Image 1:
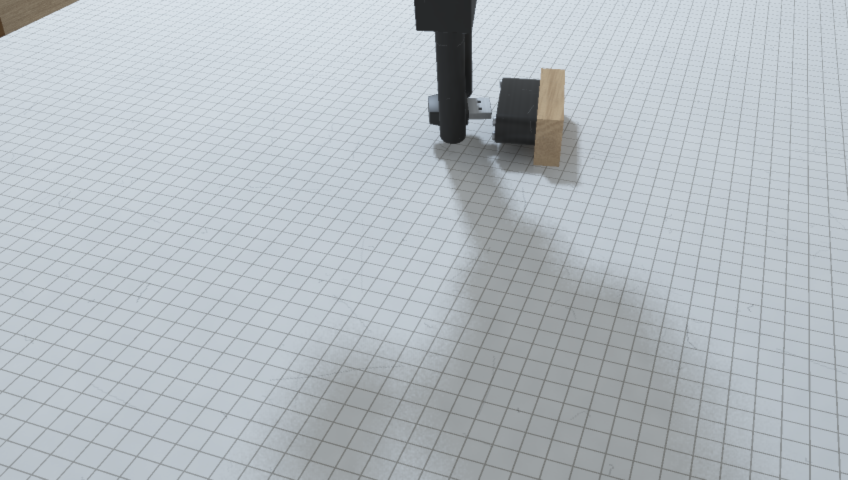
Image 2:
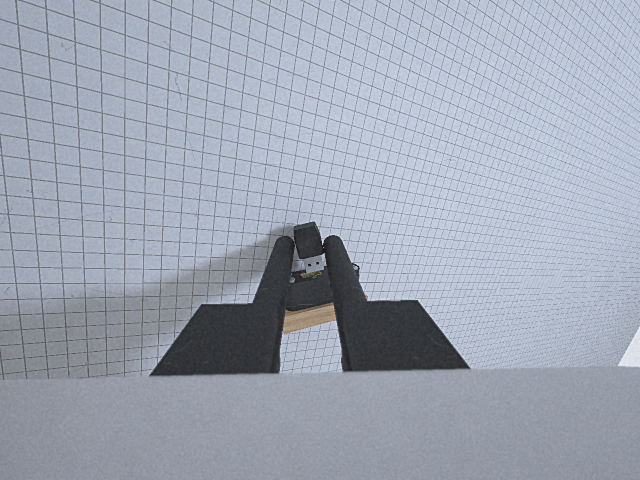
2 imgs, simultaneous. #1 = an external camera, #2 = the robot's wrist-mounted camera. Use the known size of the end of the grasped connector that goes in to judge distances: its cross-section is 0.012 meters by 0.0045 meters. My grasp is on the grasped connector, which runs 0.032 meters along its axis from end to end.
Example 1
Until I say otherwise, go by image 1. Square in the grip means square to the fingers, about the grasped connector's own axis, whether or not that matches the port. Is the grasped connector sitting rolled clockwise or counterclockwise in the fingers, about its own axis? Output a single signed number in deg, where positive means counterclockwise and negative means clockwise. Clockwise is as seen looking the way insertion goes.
+5

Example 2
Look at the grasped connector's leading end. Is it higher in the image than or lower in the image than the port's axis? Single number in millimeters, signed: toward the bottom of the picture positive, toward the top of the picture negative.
-3.4

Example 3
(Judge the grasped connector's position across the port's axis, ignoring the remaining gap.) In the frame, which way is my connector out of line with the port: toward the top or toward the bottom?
top

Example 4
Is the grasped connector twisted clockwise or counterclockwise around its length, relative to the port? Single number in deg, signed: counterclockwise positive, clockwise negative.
-16

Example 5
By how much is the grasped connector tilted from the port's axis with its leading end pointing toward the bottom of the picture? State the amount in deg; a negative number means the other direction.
-5

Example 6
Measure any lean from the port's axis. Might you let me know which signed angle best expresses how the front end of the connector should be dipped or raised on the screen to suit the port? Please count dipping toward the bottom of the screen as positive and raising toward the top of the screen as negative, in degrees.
+5°

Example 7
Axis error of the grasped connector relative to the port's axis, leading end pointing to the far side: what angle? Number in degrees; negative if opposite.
+11

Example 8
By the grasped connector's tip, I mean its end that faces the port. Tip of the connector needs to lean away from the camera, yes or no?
No
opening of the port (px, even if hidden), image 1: [497, 115]
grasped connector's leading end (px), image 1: [490, 108]
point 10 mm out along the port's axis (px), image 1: [478, 114]
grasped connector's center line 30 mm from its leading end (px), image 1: [432, 110]
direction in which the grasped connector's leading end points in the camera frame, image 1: [1.00, -0.04, 0.05]
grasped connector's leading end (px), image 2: [315, 270]
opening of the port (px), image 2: [311, 274]
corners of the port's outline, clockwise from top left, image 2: [301, 274], [318, 270], [321, 274], [303, 277]
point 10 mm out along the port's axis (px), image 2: [311, 260]
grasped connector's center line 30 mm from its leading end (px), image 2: [305, 228]
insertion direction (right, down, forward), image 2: [0.01, 0.95, 0.30]
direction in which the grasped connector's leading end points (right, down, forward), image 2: [0.21, 0.91, 0.36]
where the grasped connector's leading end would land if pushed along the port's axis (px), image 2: [315, 275]
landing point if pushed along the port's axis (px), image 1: [498, 108]
